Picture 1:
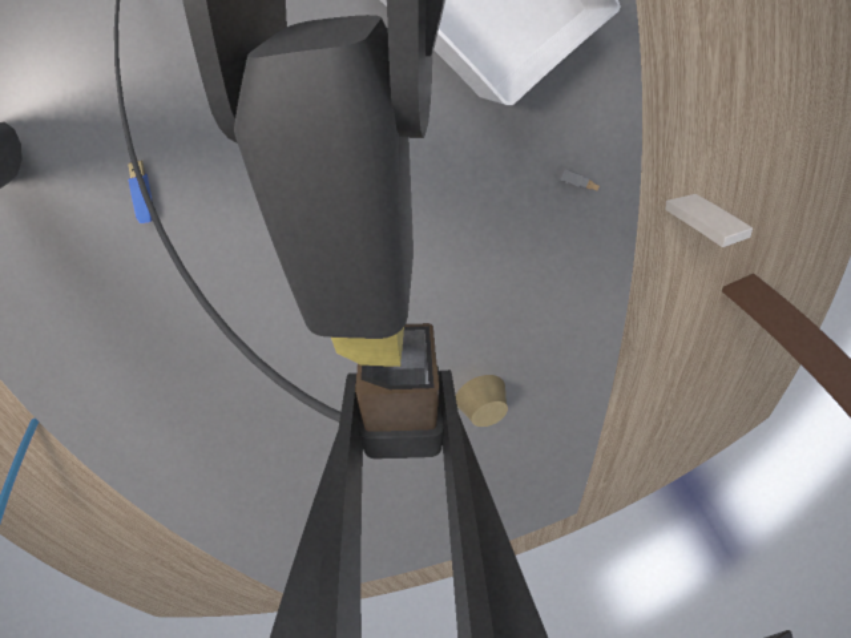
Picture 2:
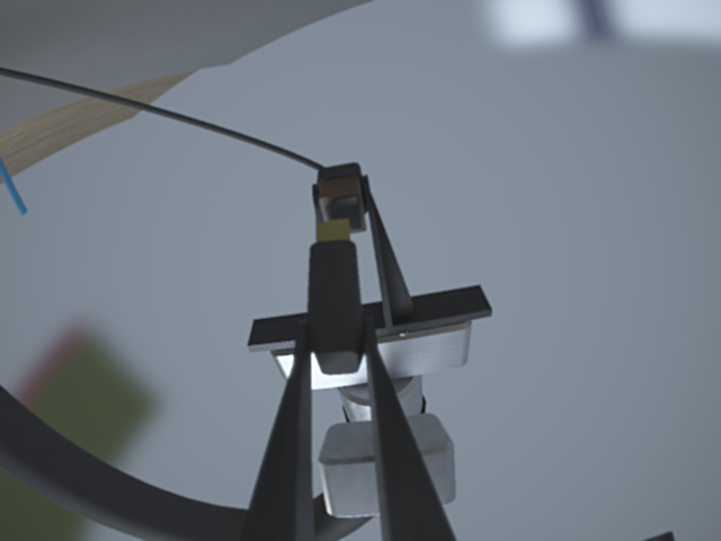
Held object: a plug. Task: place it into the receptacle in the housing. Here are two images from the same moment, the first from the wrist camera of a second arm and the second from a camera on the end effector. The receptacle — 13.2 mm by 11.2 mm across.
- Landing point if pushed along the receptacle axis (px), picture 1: (376, 363)
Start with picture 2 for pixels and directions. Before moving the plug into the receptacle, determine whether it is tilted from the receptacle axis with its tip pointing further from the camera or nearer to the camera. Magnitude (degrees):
9° nearer
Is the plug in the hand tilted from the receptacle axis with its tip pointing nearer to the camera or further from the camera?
Nearer
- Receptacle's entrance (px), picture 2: (343, 215)
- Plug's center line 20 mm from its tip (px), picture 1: (354, 246)
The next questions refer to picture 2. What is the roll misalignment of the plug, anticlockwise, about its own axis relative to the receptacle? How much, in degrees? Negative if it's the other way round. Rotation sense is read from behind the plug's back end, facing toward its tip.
-6
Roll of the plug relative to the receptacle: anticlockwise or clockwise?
Clockwise
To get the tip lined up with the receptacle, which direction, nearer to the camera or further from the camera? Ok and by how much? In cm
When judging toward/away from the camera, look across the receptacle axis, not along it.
0.21 cm nearer
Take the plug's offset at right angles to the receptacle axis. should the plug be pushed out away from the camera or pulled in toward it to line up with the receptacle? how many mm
pulled in toward the camera, 2.1 mm
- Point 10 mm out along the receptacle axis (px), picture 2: (344, 230)
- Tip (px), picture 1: (372, 332)
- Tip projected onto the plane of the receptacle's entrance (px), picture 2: (334, 220)
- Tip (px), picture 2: (334, 233)
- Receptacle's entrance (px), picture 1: (396, 356)
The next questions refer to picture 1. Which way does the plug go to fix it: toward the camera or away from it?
Away from the camera, 1.1 mm.
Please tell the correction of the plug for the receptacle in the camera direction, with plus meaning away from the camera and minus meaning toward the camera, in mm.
+1.1 mm
